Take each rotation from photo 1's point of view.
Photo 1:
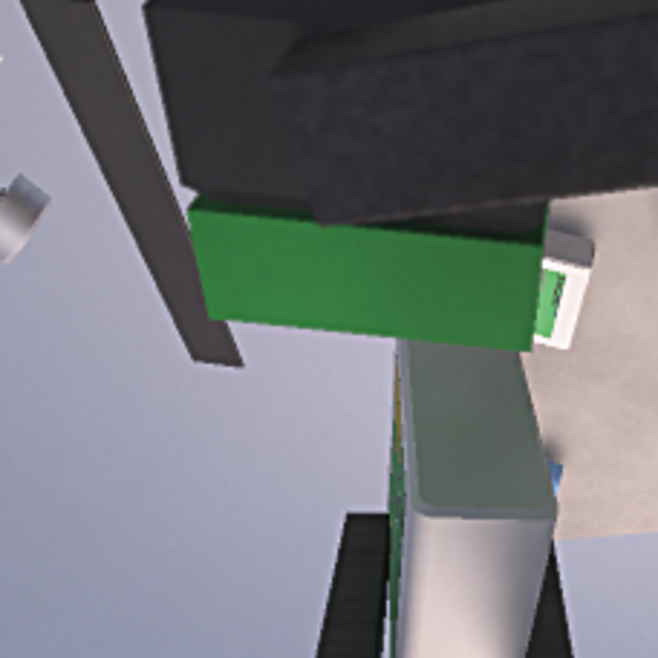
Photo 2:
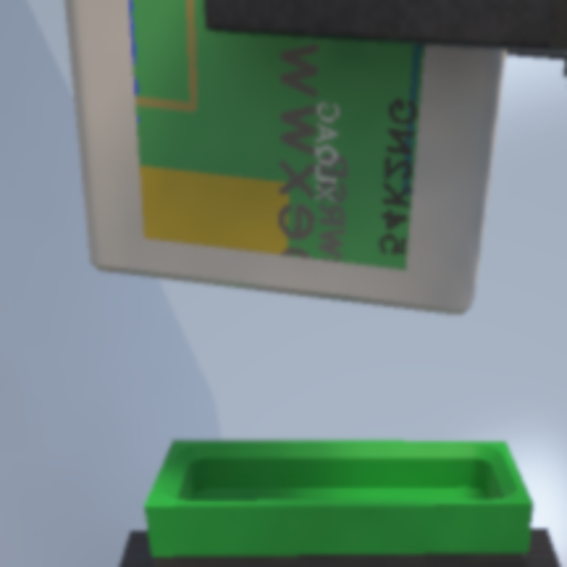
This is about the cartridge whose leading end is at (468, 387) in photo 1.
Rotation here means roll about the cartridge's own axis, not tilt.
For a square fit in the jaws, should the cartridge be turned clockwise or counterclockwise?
Clockwise
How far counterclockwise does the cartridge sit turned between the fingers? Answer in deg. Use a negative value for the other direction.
5
